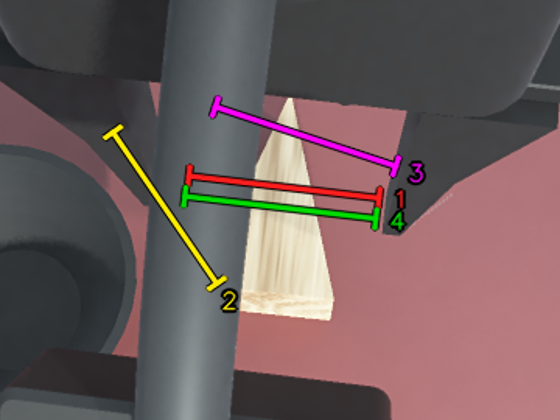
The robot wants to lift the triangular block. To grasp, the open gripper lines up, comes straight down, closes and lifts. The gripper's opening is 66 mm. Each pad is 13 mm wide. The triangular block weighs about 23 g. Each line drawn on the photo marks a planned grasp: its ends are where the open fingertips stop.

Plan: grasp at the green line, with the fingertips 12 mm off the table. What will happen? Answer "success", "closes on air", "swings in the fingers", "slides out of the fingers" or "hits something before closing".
success
